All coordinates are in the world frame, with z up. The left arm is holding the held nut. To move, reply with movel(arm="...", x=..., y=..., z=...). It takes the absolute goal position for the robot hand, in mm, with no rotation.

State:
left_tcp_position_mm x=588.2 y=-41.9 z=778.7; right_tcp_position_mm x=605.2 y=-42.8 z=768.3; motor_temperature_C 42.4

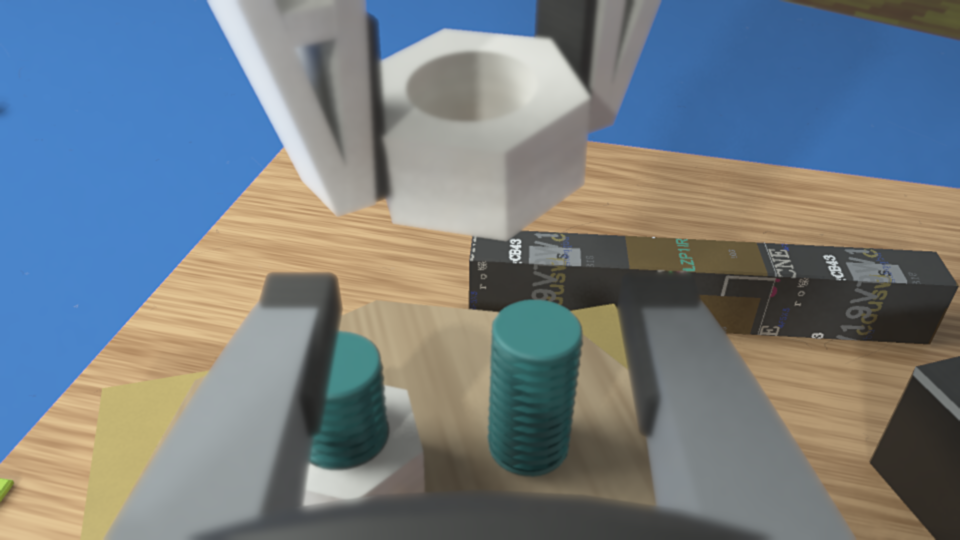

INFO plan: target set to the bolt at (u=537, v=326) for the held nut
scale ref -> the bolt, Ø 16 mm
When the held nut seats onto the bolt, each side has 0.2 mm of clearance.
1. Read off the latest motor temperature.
42.4 C
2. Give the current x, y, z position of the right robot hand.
x=605.2 y=-42.8 z=768.3
